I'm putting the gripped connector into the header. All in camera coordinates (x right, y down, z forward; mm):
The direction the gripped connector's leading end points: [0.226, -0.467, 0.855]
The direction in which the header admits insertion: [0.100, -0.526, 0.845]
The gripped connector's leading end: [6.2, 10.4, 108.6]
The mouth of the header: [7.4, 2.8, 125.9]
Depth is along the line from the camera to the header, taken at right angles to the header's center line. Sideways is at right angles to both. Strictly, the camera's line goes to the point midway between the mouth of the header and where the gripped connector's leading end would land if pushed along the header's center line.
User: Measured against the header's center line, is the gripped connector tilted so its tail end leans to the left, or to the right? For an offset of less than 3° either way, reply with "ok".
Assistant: Left
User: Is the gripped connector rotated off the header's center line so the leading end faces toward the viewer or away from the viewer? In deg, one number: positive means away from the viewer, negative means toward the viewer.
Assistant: 3
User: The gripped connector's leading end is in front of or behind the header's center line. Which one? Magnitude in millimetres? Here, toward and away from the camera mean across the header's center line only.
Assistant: In front, 3 mm
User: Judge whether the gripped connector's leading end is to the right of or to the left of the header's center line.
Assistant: Right
